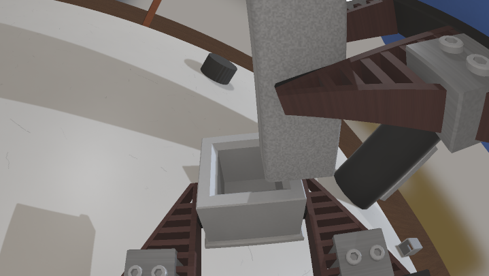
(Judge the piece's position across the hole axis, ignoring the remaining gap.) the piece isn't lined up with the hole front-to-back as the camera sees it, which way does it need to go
back, away from the camera

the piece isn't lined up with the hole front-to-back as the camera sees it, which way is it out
forward, toward the camera

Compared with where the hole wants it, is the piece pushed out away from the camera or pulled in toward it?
Pulled in

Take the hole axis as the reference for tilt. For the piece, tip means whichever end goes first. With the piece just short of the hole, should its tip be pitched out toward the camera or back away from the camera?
Back away from the camera

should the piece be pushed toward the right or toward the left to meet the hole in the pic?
toward the left

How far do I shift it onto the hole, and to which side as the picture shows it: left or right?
15 mm to the left
